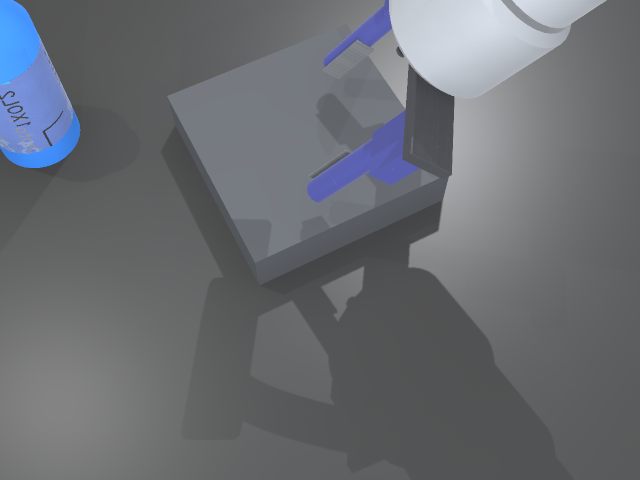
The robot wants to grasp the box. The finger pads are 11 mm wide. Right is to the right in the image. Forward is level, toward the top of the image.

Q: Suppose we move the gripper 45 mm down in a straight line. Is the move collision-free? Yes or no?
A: No
